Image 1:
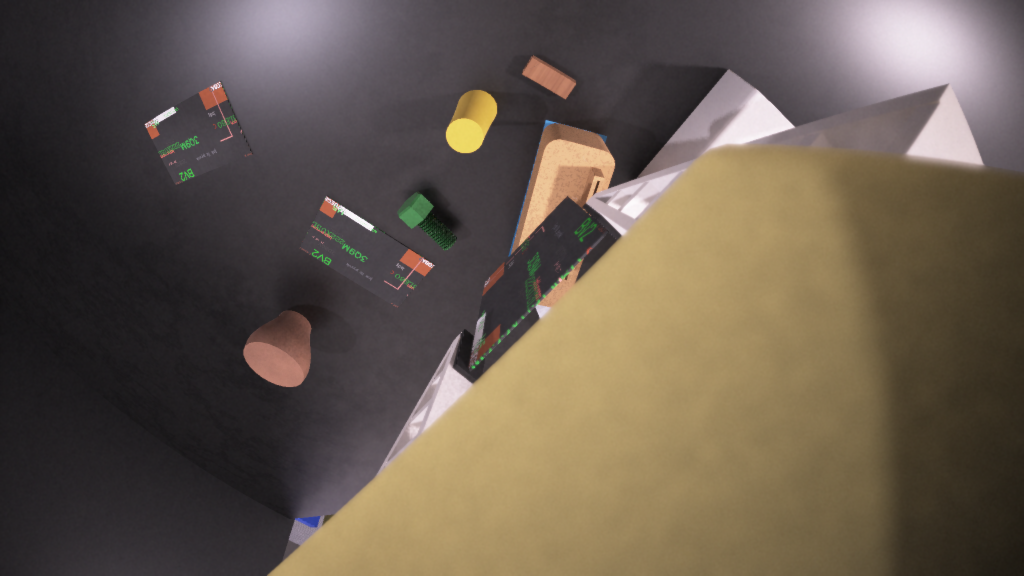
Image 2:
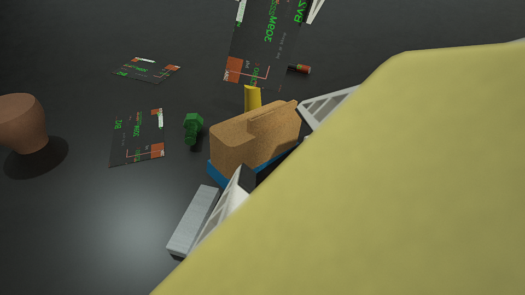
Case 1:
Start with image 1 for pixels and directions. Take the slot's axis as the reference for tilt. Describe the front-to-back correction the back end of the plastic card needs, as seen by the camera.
Leaning away from the camera

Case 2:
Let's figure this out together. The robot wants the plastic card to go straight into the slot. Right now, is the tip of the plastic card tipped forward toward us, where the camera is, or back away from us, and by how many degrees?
Back away from us, 15 degrees.

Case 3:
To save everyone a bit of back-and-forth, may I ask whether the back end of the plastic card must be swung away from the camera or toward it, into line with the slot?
Away

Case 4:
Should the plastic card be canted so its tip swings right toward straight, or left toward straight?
Right

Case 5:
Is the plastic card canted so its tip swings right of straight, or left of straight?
Left

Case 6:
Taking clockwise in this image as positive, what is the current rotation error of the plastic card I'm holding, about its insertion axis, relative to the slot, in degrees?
+29°

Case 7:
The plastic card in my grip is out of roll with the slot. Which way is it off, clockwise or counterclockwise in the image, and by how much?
Clockwise, by 29°.

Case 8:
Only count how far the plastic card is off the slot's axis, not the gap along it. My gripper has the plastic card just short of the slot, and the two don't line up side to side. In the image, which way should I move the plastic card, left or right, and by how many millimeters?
Right, 25.8 mm

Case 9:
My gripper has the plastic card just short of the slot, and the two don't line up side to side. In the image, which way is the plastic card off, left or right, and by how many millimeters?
Left, 25.8 mm

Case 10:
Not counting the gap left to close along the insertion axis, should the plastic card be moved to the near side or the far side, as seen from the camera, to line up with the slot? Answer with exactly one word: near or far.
far
